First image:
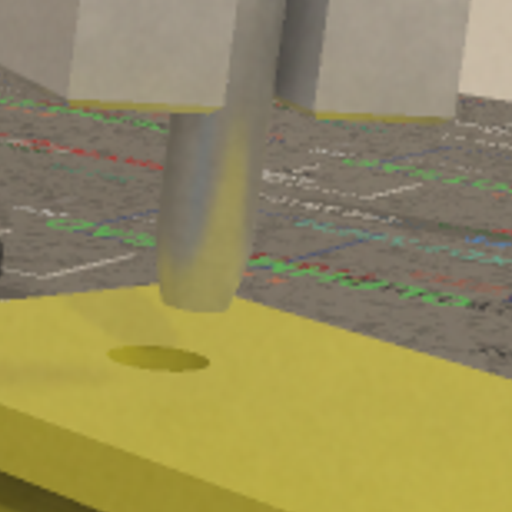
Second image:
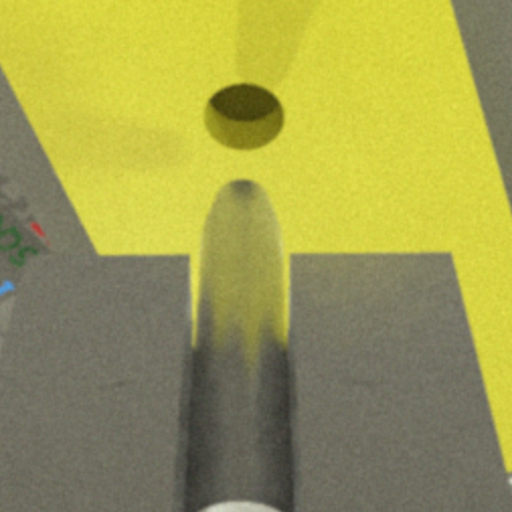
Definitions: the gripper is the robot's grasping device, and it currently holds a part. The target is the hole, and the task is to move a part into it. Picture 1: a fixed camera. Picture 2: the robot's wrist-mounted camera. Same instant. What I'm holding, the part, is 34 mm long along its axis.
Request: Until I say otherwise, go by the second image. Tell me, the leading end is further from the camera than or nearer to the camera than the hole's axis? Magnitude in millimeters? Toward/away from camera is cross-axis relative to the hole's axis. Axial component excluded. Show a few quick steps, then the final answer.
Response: The second image: leading end at [242, 199], hole at [243, 117]
The first image: leading end at [195, 303], hole at [158, 358]
Let g be the gap along the axis, d the offset away from the second image's camera, and s the offset to the right in the second image
s ≈ 0.1 mm
In the second image it looks 8.6 mm out along the axis: 0.6 g + 0.8 d = 8.6
In the first image it looks 4.9 mm out along the axis: 0.97 g - 0.21 d + 0.1 s = 4.9
Solving: g = 6.3 mm, d = 6.0 mm
Answer: 6.0 mm further
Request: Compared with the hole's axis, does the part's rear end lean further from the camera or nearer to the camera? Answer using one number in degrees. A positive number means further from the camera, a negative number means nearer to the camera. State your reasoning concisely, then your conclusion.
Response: Leading end at [242, 199]
30 mm back along its center line: [239, 478]
If it were straight, that would be at [233, 469]
The difference has a component of 9.4 px further from the camera
At about 8.59 px/mm, that's 9.4 / 8.59 = 1.1 mm
Its rear end leans asin(1.1 / 30) = 2° that way, so its leading end points nearer to the camera
Answer: 2
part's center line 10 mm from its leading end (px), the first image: [210, 189]
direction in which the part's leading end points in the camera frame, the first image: [-0.13, 0.99, 0.10]
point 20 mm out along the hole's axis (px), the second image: [239, 252]
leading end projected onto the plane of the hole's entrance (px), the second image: [243, 161]
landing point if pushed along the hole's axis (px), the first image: [187, 376]
